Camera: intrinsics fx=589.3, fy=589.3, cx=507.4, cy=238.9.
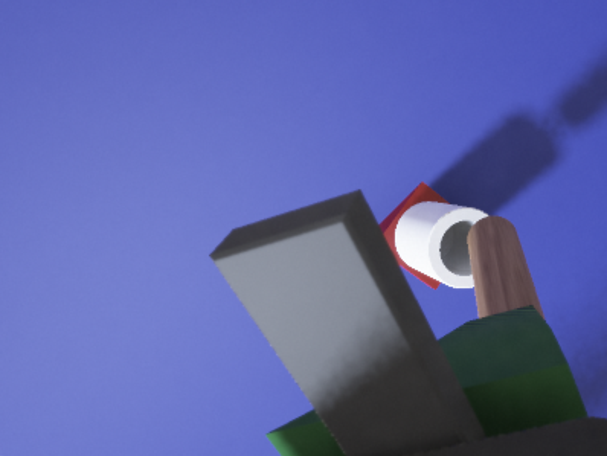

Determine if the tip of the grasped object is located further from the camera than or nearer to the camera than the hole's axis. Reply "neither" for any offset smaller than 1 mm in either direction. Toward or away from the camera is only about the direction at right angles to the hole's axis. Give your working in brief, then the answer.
Tip at (492, 237), hole at (466, 248)
Gap along the axis ≈ 7.6 mm
Pushed straight in, it lands at (482, 234)
Its miss has a component of 11.8 px further from the camera
Scale that way ≈ 2.85 px/mm
Offset = 11.8 / 2.85 = 4.1 mm
=> Further
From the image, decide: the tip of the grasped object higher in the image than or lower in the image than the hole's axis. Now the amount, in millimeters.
5.7 mm higher
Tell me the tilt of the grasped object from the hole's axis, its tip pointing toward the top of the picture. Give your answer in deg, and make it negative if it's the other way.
24
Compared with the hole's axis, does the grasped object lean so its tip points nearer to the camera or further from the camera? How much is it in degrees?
12° further
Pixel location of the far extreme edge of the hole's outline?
(490, 255)
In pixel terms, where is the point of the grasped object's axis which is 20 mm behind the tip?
(499, 268)
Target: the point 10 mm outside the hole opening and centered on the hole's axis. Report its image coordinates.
(478, 252)
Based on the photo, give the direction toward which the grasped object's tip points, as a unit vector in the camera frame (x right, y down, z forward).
[-0.13, -0.44, 0.89]
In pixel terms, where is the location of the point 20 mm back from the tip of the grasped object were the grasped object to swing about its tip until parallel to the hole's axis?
(522, 244)
